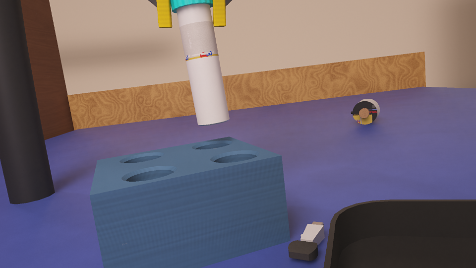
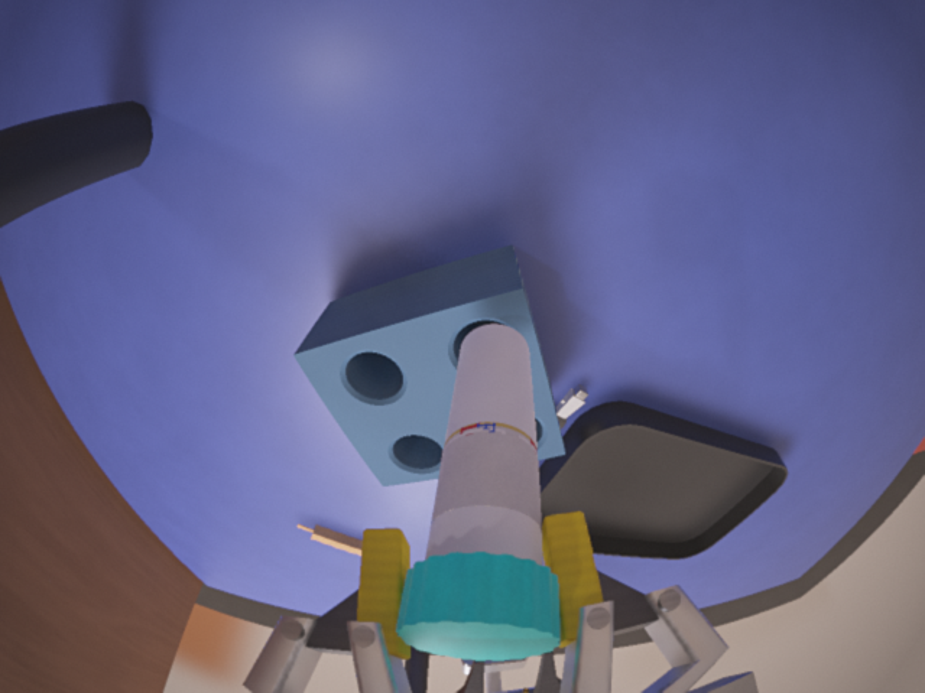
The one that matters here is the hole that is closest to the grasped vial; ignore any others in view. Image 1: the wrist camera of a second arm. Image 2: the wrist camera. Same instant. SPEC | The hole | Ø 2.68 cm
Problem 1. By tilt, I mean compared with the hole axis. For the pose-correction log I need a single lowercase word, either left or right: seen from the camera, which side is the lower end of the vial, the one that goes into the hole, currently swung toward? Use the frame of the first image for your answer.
right
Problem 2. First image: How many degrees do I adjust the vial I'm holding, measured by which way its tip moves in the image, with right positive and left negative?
-2.8°
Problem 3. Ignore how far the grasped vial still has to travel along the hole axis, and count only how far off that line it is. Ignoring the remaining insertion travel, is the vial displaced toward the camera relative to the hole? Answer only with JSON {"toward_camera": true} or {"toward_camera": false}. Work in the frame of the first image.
{"toward_camera": false}
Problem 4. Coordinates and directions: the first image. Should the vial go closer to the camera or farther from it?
Closer
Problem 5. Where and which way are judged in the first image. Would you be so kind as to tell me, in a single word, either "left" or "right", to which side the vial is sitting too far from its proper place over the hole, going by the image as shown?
right
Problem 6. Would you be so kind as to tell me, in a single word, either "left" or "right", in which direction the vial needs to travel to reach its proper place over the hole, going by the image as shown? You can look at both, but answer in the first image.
left
